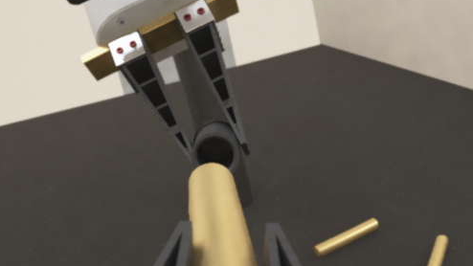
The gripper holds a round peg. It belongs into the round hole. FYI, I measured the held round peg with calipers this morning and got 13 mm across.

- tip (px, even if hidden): [211, 183]
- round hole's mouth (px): [215, 156]
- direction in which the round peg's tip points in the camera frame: [-0.11, -0.08, 0.99]
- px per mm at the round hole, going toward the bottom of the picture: 2.3
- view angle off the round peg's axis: 21°
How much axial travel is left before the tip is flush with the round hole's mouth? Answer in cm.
Can't tell exactly when looking along the axis: about 5.70 to 7.90 cm. A look from the side would settle it.
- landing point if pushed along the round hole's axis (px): [215, 146]
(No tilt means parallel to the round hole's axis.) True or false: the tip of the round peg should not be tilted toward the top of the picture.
True
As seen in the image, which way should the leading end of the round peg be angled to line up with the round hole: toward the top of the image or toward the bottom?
bottom
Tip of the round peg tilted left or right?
Left
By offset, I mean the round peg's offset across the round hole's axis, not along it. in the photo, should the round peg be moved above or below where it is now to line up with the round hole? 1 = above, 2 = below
2
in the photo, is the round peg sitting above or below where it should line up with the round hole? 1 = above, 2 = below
1
